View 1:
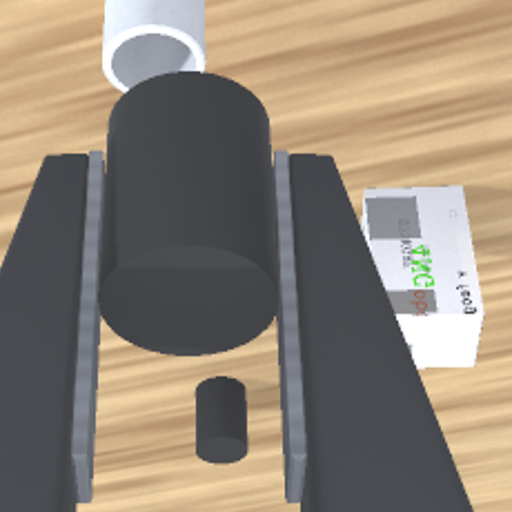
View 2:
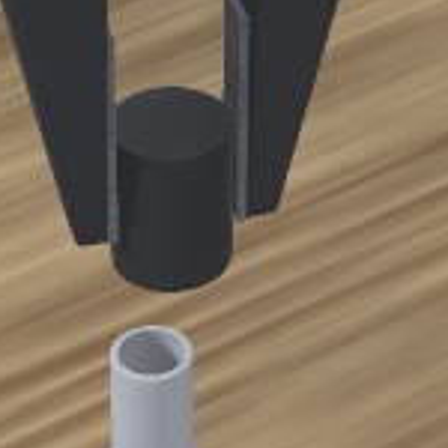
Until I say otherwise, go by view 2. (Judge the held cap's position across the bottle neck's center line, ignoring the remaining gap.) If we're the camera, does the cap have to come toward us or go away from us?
toward us
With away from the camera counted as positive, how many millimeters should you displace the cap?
-4 mm
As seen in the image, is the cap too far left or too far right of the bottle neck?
Too far right
